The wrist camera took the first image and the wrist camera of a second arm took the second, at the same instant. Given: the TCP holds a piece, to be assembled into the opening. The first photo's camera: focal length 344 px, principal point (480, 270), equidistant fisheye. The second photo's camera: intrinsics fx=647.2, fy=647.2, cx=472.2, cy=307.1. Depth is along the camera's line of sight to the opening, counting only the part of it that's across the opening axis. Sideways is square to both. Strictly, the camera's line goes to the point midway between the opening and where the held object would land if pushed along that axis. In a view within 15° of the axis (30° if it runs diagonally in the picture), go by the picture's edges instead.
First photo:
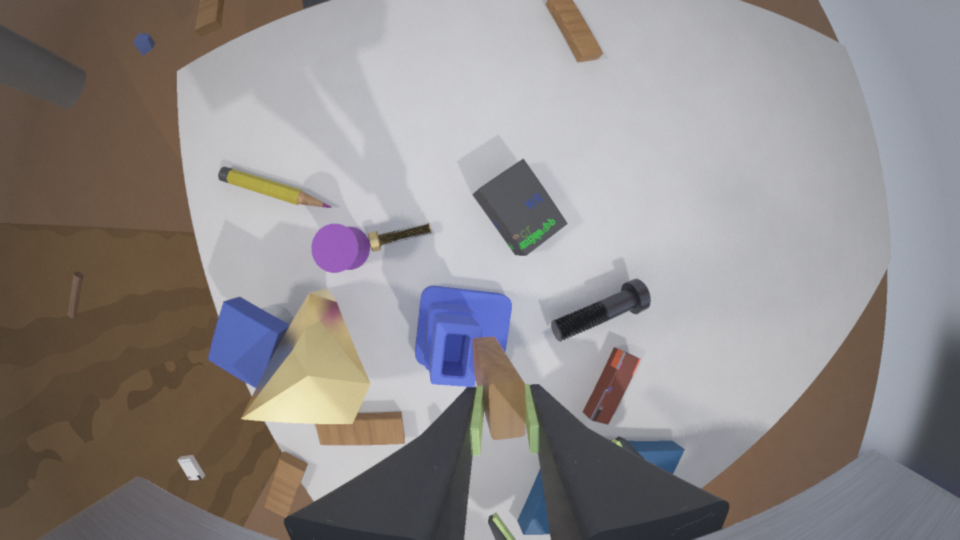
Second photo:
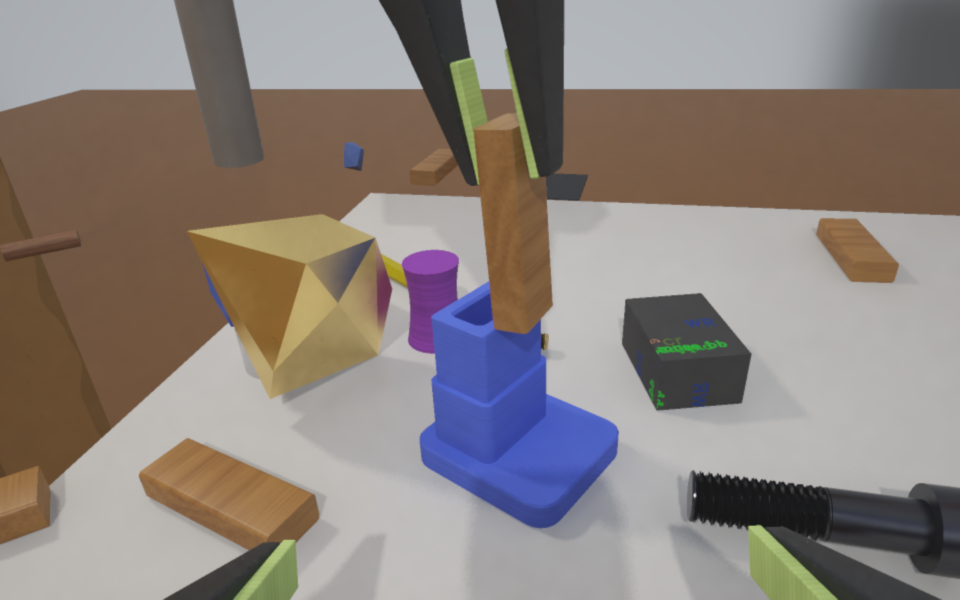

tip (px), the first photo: (485, 357)
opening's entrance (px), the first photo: (456, 356)
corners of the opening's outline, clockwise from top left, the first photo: (446, 333), (471, 336), (465, 377), (441, 375)
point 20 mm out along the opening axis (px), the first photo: (461, 370)
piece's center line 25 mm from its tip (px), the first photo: (492, 375)
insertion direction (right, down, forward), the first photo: [-0.18, -0.06, 0.98]
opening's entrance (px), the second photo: (487, 306)
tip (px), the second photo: (524, 315)
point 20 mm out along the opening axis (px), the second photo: (485, 250)
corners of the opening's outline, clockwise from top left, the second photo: (451, 314), (493, 288), (521, 298), (480, 325)
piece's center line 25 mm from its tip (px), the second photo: (518, 241)
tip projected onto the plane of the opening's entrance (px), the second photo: (524, 318)
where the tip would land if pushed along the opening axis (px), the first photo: (485, 357)

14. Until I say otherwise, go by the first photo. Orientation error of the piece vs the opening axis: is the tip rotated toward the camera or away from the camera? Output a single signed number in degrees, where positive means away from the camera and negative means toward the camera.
3

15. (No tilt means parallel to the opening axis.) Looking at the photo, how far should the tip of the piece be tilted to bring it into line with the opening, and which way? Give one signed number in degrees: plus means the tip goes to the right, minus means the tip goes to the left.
-4°

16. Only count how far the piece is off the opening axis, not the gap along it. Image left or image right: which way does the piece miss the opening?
Image right

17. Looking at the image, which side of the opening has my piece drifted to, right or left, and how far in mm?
Right, 12.2 mm

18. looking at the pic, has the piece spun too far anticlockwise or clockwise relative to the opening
anticlockwise

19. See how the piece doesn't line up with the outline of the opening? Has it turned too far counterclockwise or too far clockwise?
counterclockwise

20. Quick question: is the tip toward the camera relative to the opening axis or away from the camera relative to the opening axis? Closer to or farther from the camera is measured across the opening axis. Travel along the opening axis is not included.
away

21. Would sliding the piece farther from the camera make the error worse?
Yes

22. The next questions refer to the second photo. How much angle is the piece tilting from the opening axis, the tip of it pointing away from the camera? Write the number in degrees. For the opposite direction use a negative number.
-3
